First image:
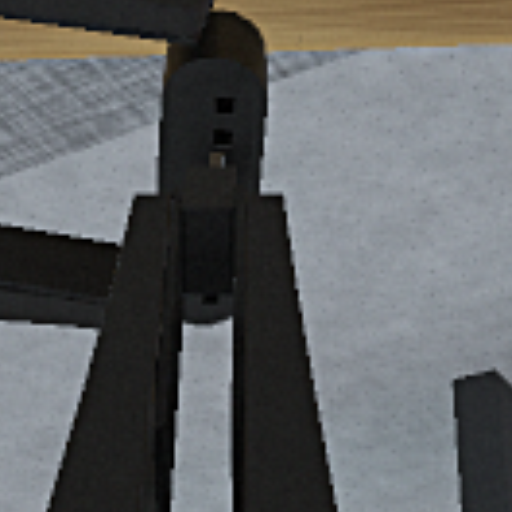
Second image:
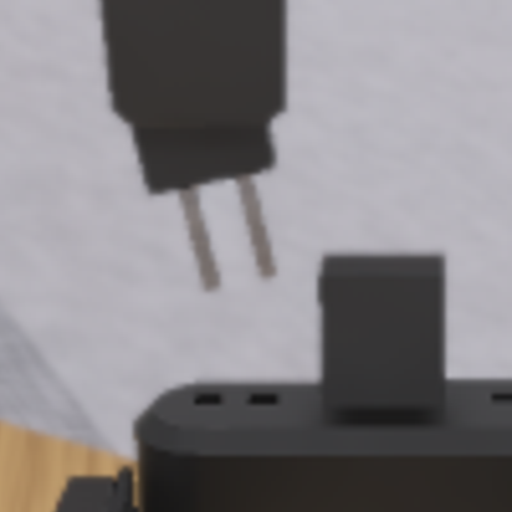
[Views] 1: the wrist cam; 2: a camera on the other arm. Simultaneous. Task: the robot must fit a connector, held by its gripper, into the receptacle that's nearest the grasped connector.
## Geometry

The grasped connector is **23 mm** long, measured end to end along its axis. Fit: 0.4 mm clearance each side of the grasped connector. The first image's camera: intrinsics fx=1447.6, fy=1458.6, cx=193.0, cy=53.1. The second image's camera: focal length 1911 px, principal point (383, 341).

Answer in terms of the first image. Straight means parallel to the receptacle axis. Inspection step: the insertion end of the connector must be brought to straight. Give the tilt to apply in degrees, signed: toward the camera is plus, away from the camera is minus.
11°
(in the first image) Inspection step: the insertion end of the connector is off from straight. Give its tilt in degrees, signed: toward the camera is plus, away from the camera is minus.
-11°
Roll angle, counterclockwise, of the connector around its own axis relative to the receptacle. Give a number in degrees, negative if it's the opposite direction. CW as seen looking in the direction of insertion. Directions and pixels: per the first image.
5
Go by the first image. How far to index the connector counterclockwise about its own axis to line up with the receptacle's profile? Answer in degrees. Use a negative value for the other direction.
-5
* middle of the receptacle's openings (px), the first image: (224, 123)
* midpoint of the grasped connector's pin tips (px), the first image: (216, 175)
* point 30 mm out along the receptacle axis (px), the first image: (220, 255)
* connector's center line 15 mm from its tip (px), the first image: (211, 223)
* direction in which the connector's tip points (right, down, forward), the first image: [0.06, -0.30, 0.95]
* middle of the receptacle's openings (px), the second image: (235, 397)
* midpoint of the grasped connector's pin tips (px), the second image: (241, 281)
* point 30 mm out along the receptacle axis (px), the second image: (220, 73)
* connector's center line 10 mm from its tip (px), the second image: (214, 175)
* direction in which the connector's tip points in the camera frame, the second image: [0.21, 0.90, 0.38]
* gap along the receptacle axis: 11.4 mm
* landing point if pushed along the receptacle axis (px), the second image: (246, 400)
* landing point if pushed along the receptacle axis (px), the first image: (218, 129)
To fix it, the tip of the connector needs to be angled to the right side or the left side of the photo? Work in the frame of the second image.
It needs to be angled to the left side.
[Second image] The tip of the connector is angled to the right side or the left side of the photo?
It is angled to the right side.
